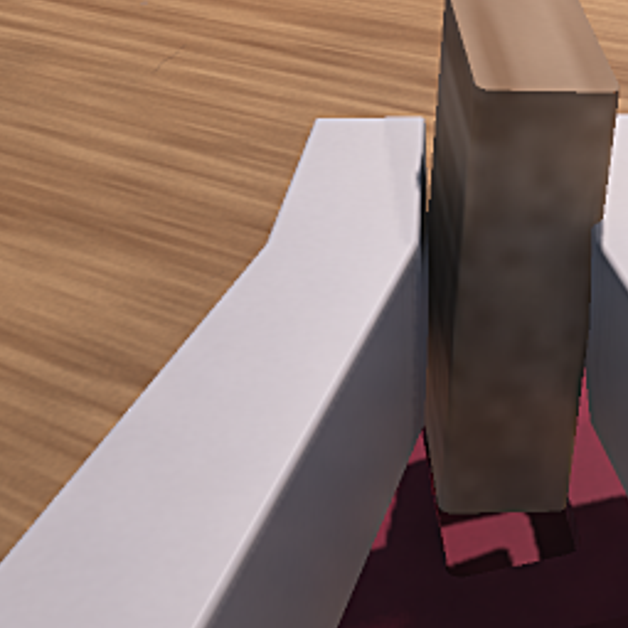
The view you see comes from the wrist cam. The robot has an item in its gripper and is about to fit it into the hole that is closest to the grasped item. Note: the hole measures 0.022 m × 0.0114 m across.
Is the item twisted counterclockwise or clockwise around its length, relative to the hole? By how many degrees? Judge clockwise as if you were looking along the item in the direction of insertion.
1° clockwise
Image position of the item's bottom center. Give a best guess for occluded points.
(487, 431)
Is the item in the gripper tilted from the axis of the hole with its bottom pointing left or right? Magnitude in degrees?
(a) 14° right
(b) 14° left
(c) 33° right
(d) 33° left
b
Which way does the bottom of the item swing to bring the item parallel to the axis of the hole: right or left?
right
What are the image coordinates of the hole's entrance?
(496, 480)
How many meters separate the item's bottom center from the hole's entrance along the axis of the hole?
0.0053 m
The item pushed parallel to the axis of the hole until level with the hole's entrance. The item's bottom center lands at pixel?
(496, 479)
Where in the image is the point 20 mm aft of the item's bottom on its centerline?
(507, 230)
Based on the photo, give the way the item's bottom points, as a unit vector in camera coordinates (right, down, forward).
[-0.08, 0.91, 0.41]
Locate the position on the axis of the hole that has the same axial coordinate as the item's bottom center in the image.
(487, 432)
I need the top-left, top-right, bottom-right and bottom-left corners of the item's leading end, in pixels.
(414, 361), (528, 360), (569, 511), (439, 513)
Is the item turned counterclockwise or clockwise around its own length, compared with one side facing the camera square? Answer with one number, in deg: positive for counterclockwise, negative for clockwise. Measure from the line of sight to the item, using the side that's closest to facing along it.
11
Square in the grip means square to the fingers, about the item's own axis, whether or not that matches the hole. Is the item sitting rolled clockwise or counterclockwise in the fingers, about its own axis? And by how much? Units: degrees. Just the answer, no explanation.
7° counterclockwise
